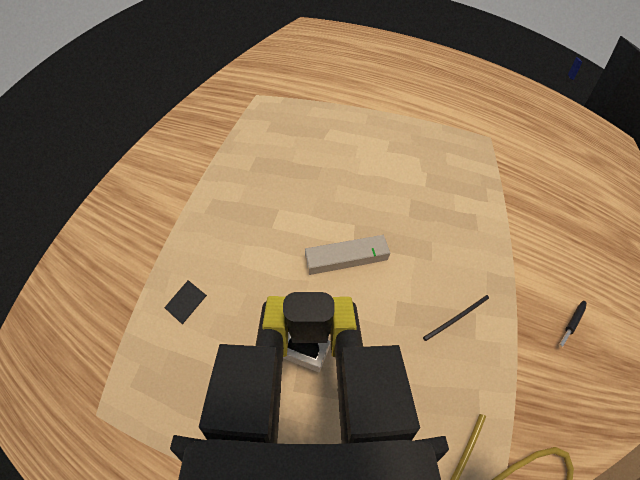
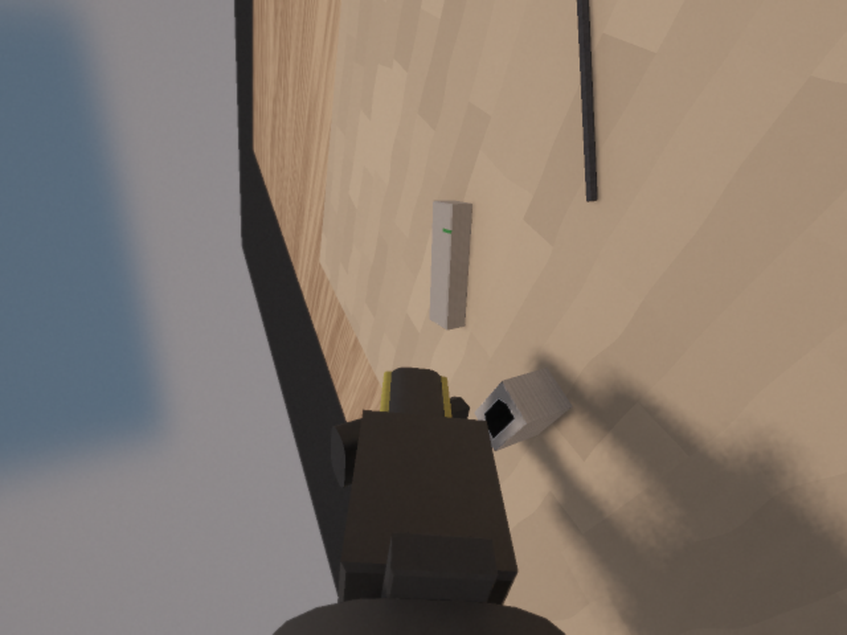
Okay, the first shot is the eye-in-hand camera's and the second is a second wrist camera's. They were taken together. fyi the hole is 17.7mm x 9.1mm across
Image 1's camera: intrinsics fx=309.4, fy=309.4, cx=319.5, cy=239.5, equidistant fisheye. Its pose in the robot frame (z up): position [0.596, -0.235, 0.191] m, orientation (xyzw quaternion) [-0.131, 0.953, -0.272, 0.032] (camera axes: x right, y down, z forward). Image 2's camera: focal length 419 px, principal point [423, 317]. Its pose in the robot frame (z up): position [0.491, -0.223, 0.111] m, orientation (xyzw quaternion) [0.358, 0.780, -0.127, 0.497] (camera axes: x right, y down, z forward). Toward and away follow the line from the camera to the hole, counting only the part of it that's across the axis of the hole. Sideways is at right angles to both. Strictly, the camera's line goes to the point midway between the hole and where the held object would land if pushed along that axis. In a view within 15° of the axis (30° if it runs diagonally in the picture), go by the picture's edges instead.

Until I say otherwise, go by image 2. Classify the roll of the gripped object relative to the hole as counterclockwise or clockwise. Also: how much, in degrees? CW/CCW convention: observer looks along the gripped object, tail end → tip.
counterclockwise, 21.9 degrees
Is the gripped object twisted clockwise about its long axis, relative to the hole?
no
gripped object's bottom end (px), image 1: [309, 334]
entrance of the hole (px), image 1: [304, 345]
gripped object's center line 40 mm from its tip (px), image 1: [308, 309]
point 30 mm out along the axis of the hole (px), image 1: [301, 332]
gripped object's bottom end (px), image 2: [458, 417]
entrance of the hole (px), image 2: [497, 417]
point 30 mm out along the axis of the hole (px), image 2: [425, 442]
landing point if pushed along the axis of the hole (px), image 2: [495, 405]
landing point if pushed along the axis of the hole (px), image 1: [310, 341]
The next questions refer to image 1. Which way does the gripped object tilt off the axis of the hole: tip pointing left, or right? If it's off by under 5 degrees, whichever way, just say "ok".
ok
